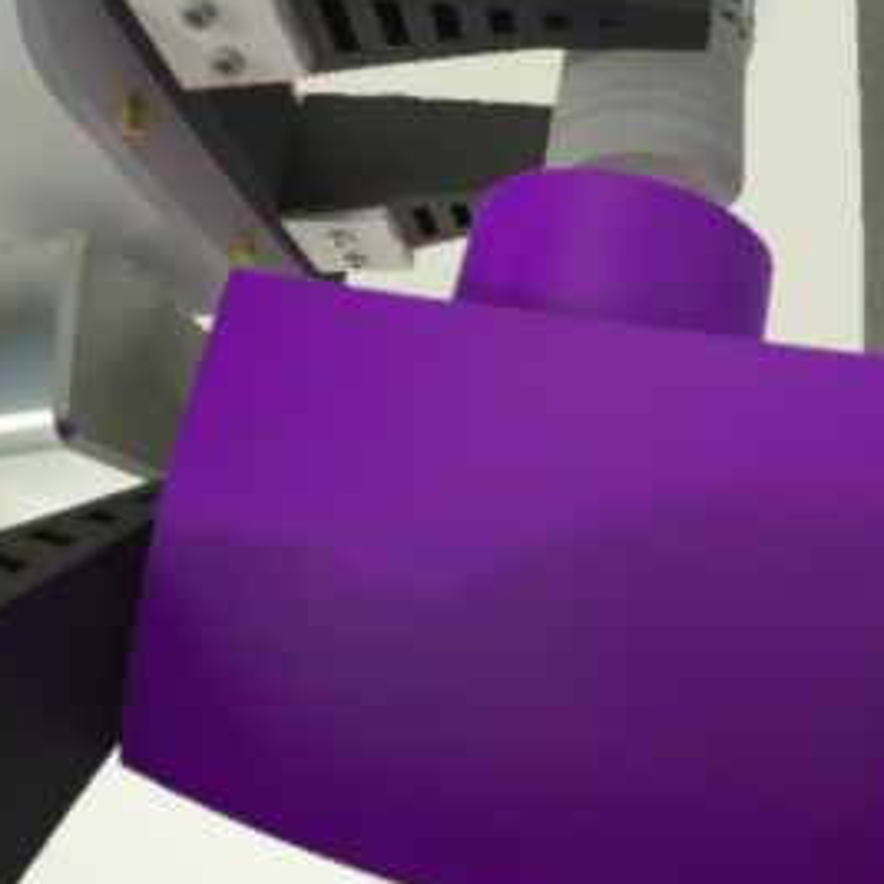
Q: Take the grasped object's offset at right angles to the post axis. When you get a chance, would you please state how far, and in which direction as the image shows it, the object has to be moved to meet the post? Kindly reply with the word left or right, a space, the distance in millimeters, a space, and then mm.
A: right 1.6 mm

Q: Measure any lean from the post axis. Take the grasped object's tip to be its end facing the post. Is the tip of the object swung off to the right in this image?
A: Yes.

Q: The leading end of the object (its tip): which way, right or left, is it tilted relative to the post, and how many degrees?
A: Right, 7°

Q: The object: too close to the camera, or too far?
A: Too close
